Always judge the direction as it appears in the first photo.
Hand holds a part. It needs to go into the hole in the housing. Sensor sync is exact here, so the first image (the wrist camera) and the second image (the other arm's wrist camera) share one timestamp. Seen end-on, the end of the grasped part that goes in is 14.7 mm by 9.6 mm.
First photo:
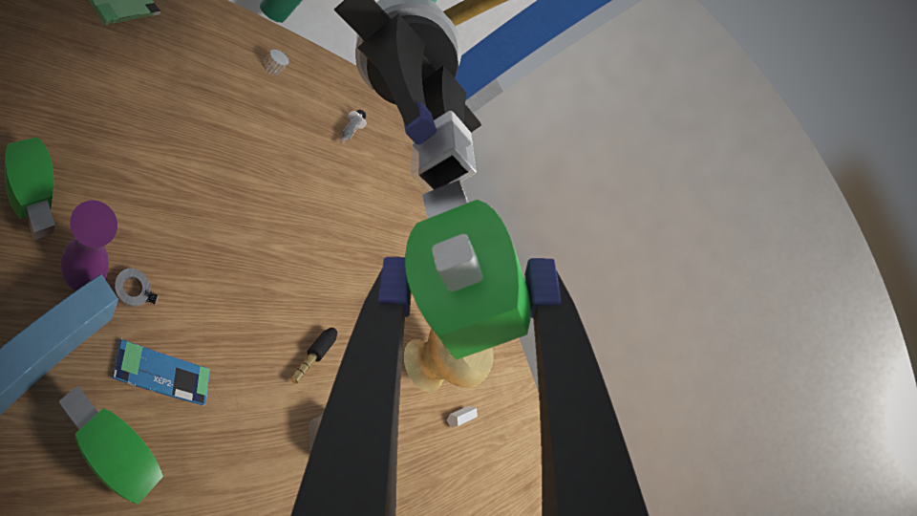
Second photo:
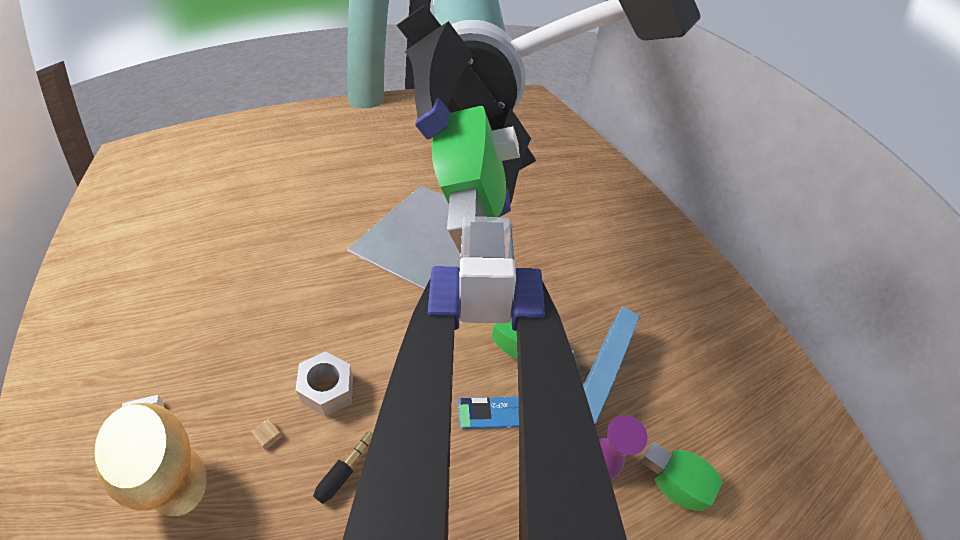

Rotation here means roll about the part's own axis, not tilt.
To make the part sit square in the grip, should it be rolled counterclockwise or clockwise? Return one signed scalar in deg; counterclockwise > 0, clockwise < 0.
-18.9
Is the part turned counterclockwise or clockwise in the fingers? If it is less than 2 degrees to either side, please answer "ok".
Counterclockwise
